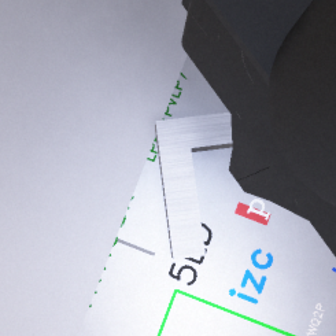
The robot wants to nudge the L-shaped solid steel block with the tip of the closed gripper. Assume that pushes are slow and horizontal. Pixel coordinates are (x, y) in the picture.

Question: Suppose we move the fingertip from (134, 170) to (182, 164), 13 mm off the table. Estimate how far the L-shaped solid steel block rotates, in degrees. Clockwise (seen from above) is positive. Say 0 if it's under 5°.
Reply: 0
